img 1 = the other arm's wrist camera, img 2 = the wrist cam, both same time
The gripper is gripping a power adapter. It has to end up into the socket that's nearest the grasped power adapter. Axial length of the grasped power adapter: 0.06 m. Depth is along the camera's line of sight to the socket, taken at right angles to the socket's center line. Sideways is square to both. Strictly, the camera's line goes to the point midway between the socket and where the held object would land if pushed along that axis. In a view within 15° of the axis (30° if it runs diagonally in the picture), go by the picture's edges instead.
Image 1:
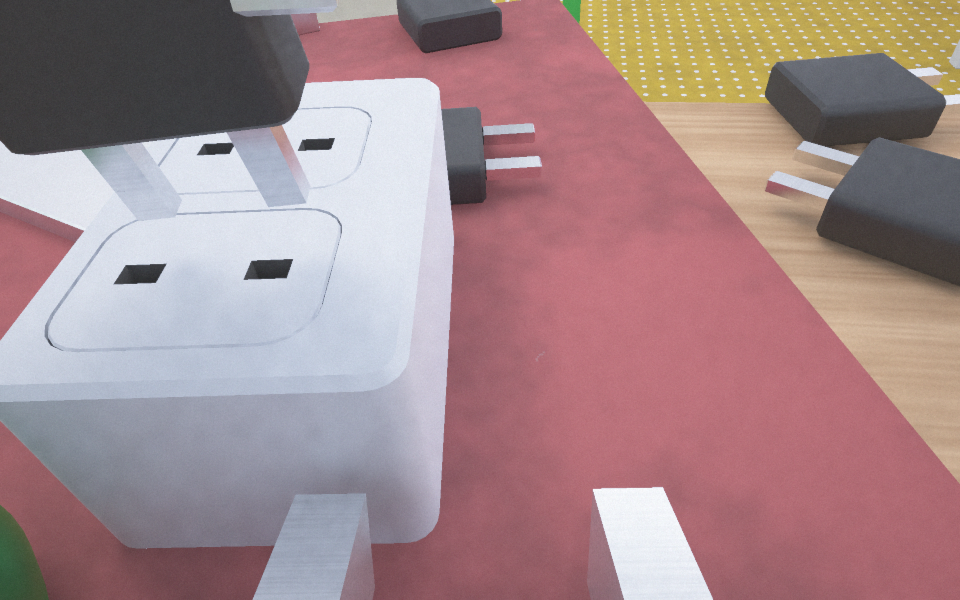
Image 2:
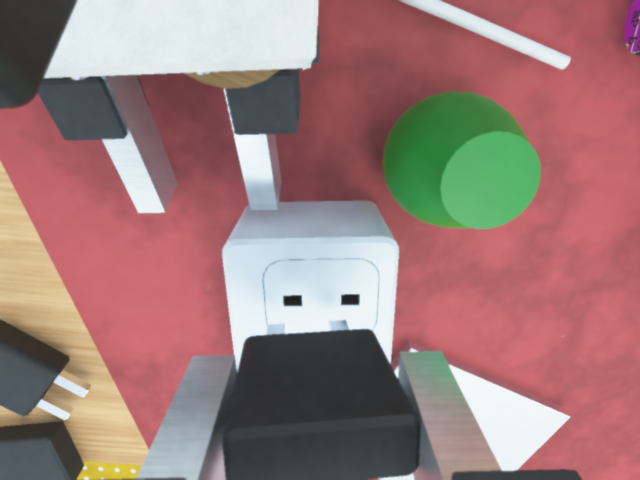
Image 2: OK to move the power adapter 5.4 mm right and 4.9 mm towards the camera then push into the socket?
Not yet. Tilt the power adapter's rear end 4 deg left and 9 deg away from the camera, pivoting on its tip. Then make that move, and slide it straight in.
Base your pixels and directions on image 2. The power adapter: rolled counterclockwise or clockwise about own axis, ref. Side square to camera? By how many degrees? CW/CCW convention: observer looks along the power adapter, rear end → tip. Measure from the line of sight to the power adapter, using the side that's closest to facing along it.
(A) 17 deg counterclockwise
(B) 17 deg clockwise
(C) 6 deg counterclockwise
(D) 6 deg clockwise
D
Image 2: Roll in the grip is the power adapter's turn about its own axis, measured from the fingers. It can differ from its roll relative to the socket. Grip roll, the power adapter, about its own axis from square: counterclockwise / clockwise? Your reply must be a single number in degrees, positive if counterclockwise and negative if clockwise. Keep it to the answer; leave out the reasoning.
0
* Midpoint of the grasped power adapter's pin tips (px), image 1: [225, 205]
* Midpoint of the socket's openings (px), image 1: [204, 271]
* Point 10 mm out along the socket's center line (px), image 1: [181, 223]
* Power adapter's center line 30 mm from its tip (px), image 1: [116, 32]
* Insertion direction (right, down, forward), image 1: [0.05, 0.72, 0.69]
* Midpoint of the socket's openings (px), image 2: [321, 300]
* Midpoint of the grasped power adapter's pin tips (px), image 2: [307, 326]
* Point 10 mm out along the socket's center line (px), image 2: [322, 315]
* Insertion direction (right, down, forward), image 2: [-0.01, -0.37, 0.93]
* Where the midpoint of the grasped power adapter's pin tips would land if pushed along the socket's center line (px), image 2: [307, 311]
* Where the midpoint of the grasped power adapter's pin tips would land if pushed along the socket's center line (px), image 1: [244, 252]
